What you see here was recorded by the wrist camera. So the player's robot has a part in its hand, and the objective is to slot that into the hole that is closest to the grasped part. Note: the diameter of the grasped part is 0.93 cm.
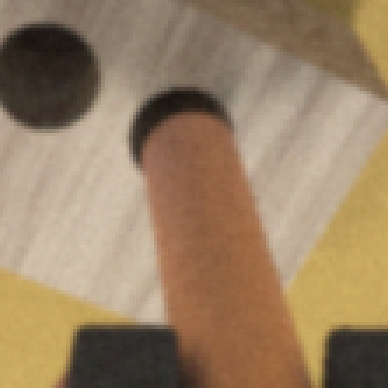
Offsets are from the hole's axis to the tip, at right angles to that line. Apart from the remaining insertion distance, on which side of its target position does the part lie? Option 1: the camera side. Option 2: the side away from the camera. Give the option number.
1
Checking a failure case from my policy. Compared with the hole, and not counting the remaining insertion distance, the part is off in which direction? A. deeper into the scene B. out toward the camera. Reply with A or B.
B
